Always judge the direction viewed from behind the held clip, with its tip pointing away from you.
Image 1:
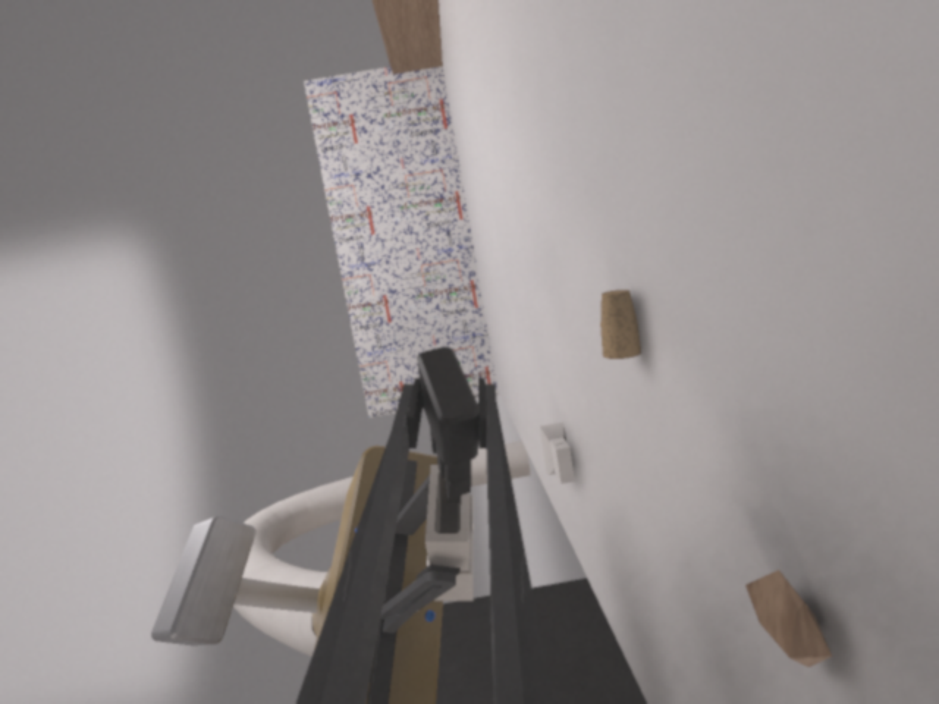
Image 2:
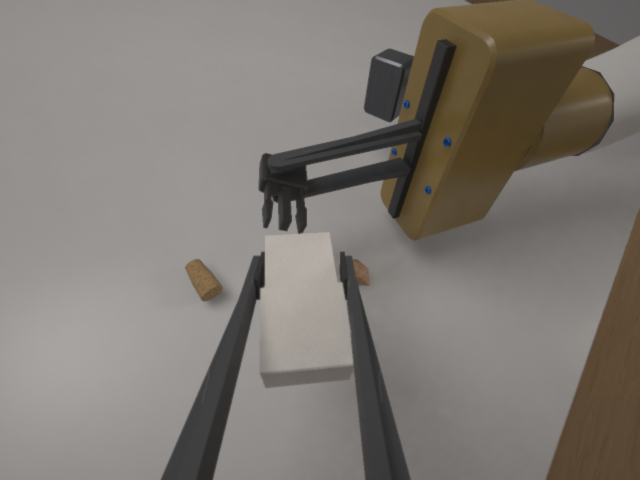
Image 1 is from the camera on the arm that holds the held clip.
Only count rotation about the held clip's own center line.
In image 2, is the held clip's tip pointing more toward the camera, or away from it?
Toward
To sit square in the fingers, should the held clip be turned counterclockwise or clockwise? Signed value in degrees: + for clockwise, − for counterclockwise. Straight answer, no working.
20
